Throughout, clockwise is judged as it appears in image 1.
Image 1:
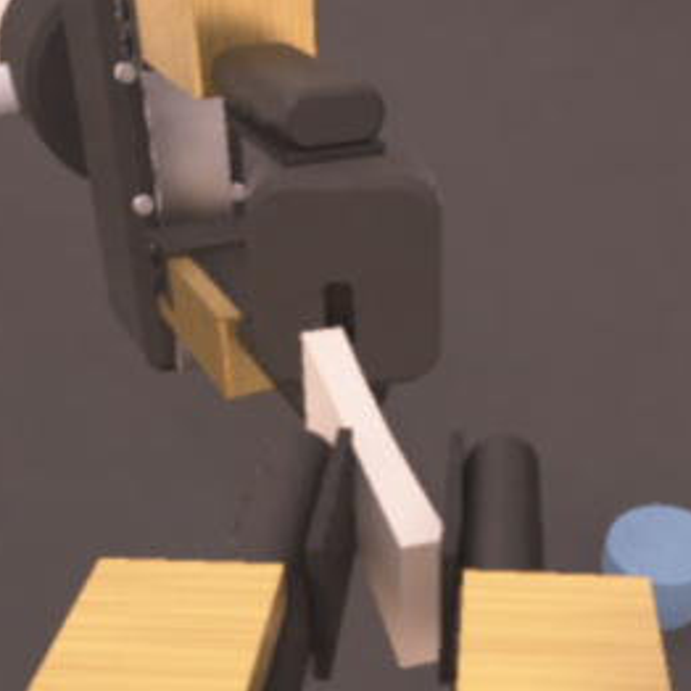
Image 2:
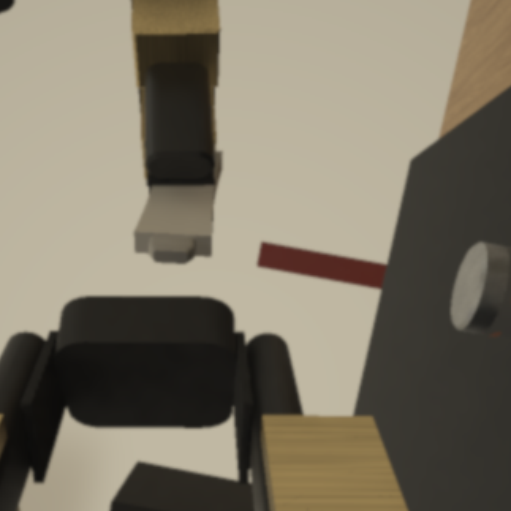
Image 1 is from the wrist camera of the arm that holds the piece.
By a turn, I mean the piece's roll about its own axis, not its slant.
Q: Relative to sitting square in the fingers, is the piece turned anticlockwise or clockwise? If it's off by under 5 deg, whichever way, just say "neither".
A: neither
